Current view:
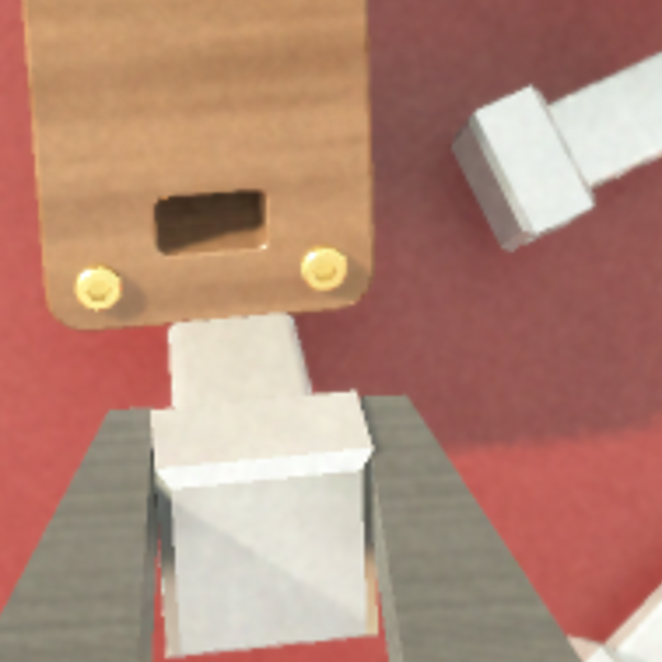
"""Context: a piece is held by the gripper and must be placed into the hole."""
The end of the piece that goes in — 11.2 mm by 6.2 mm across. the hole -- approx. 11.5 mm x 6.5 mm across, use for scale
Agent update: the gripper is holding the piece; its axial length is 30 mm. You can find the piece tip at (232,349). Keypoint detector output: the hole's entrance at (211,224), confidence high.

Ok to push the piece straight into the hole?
Yes. It's lined up and straight, so push it straight in.
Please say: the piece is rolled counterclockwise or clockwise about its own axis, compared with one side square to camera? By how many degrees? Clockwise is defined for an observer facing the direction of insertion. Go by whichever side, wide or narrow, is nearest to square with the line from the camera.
Clockwise, 6 degrees
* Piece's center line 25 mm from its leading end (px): (263,521)
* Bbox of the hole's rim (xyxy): [154, 191, 267, 256]
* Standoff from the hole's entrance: 25.1 mm
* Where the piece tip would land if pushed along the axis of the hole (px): (211,224)
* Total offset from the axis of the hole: 0.0 mm
